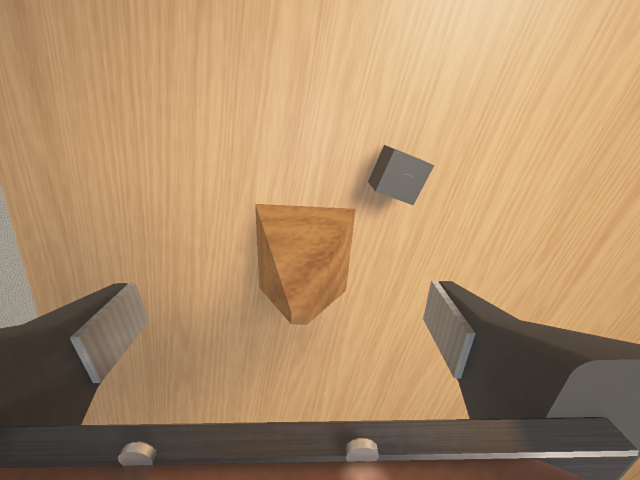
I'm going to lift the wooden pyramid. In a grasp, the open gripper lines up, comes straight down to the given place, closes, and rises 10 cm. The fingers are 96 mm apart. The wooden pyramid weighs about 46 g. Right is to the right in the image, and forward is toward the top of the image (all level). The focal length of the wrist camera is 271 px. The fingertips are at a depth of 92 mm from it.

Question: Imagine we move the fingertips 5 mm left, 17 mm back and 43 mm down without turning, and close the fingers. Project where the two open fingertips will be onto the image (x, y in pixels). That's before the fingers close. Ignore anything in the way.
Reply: [190, 275] and [379, 274]

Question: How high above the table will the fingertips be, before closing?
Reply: 32 mm

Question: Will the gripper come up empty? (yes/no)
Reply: no

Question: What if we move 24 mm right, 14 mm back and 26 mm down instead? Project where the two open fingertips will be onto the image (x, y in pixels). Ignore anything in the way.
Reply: [239, 290] and [453, 288]

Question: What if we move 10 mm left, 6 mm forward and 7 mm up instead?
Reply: [92, 301] and [406, 299]

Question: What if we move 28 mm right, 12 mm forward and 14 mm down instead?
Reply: [235, 251] and [492, 250]
